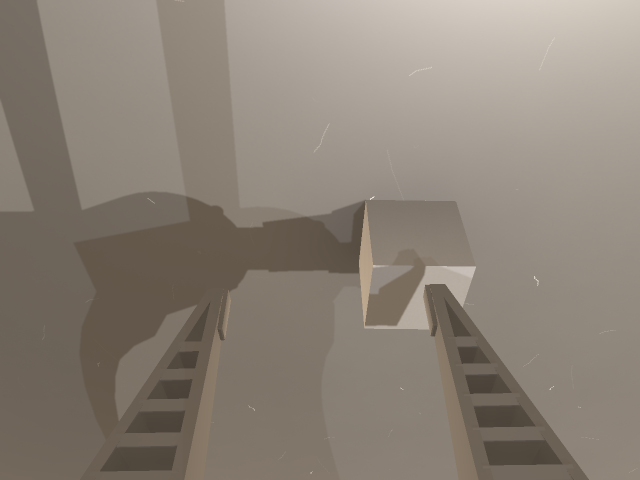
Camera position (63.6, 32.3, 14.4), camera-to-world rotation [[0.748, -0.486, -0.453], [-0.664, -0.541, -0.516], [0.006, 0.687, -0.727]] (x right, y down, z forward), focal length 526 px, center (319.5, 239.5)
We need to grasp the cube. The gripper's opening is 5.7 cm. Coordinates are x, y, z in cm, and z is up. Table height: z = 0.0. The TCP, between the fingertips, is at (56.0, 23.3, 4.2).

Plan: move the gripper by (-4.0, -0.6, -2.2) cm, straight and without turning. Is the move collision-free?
No.
